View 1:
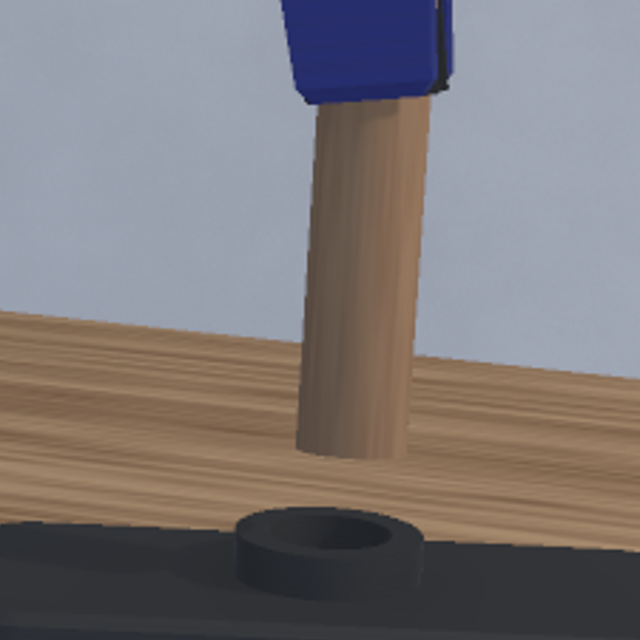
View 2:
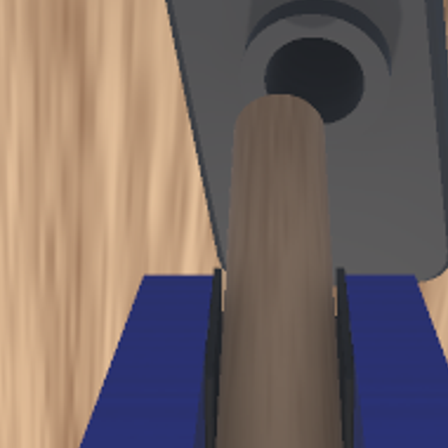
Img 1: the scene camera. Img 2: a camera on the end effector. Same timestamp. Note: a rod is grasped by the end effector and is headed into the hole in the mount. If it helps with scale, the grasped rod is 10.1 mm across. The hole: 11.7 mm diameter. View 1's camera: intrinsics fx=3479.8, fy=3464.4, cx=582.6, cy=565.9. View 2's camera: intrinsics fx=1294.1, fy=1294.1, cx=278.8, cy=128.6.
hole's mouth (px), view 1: (329, 531)
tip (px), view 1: (351, 451)
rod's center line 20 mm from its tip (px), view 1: (365, 232)
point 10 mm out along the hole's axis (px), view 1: (335, 427)
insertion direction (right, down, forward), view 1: [-0.08, 0.96, 0.28]
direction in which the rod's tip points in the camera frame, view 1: [-0.08, 0.98, 0.17]
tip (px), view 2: (279, 133)
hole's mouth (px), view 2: (314, 81)
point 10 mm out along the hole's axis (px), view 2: (306, 126)
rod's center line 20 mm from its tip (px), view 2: (279, 240)
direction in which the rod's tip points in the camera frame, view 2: [0.00, -0.52, 0.85]
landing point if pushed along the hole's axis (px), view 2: (287, 94)
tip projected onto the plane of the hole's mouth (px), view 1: (345, 542)

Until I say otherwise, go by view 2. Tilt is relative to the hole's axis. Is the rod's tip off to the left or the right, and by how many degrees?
The left, 6°

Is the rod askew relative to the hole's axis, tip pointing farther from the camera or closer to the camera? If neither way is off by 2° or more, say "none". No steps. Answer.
none

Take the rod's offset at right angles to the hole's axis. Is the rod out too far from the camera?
Yes

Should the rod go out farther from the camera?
No
